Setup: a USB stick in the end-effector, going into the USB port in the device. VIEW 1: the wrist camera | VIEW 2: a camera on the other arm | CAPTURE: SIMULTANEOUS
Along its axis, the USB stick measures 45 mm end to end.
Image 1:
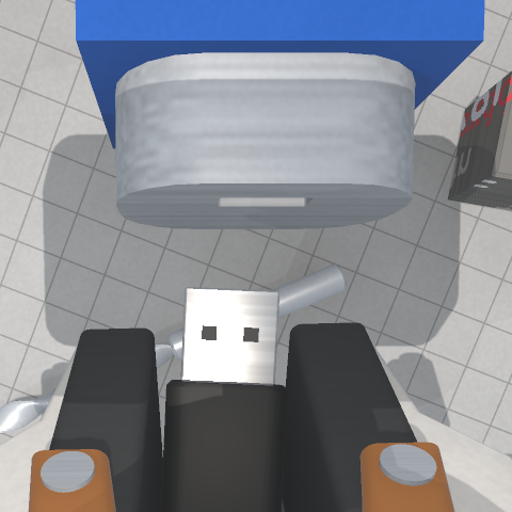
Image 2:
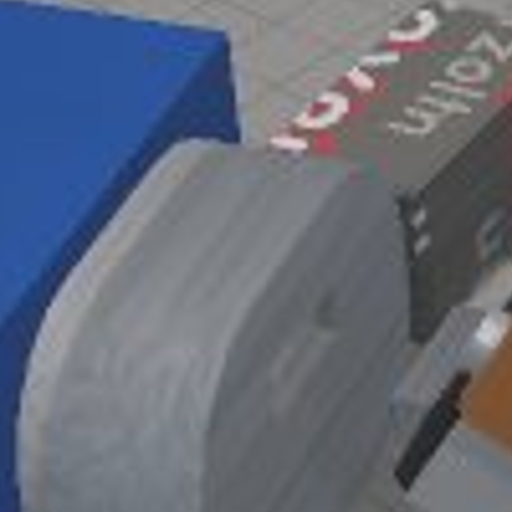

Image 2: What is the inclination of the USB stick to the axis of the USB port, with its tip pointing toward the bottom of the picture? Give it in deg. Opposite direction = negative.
-1

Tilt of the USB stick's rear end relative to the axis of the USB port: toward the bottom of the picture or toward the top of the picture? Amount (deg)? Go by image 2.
Down, 1°

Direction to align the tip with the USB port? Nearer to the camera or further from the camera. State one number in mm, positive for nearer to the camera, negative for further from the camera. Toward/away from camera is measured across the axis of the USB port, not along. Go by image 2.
-6.0

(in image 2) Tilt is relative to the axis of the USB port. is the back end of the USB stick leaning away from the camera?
no

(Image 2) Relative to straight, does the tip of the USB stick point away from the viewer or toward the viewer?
away

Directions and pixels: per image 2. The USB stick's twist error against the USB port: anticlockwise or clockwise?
The twist error is anticlockwise.

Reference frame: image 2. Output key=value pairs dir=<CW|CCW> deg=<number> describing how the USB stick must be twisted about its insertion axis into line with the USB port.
dir=CW deg=2
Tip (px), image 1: x=231, y=290
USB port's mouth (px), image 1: x=264, y=202
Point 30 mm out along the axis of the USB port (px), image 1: x=262, y=423
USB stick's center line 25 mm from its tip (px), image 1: x=222, y=481
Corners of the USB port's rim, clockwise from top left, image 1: x=219, y=198, x=313, y=197, x=306, y=206, x=217, y=206
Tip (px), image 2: x=425, y=372
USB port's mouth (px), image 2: x=304, y=353
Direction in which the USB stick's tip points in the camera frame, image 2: [-0.91, -0.22, 0.35]
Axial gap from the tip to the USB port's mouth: 12.1 mm
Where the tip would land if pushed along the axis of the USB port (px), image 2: x=276, y=346
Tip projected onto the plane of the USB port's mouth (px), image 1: x=231, y=195
